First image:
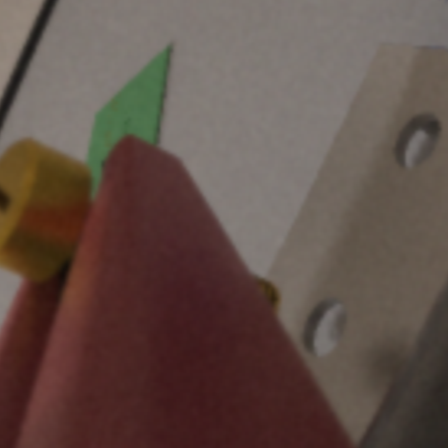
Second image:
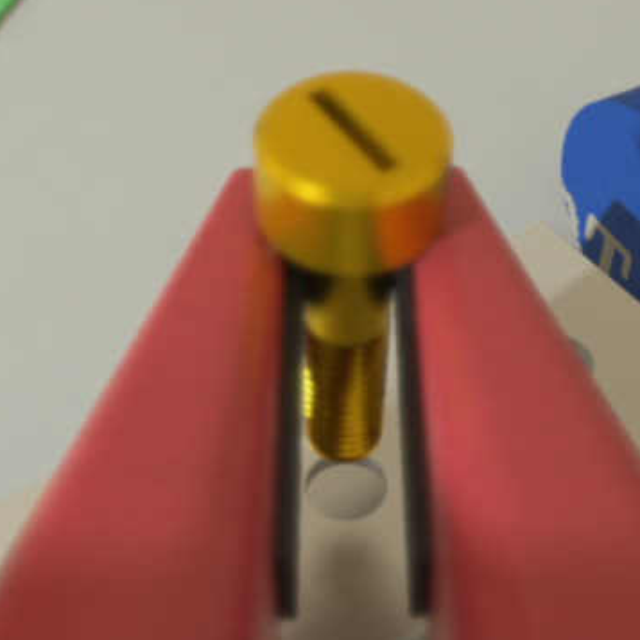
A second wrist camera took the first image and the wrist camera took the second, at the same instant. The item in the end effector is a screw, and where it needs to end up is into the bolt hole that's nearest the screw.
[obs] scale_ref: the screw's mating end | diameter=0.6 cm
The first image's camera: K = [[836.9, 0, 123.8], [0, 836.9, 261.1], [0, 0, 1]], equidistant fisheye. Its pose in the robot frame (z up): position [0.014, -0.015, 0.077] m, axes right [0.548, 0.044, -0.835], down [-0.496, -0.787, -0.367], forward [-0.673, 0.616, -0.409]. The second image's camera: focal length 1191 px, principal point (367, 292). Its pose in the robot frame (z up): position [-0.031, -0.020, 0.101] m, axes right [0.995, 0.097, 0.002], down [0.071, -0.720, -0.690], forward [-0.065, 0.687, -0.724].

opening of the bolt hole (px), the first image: (324, 327)
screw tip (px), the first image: (262, 309)
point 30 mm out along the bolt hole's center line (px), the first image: (89, 219)
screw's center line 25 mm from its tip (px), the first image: (52, 219)
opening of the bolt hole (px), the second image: (345, 485)
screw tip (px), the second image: (343, 432)
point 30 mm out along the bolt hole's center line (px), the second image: (340, 217)
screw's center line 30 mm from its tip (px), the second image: (353, 136)
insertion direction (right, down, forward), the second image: [0.00, 0.69, 0.72]
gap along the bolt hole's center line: 9.3 mm
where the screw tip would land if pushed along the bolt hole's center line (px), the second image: (345, 501)
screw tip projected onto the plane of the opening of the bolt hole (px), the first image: (326, 338)

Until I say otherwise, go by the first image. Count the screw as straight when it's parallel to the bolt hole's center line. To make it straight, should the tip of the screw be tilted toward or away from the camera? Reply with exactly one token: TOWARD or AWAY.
TOWARD

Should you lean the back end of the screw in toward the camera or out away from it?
away

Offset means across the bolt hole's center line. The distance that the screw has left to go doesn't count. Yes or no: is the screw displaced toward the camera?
Yes

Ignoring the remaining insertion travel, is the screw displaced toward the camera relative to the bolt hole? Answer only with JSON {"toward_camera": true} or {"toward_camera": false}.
{"toward_camera": true}

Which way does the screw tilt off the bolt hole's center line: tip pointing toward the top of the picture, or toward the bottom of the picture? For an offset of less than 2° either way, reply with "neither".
neither
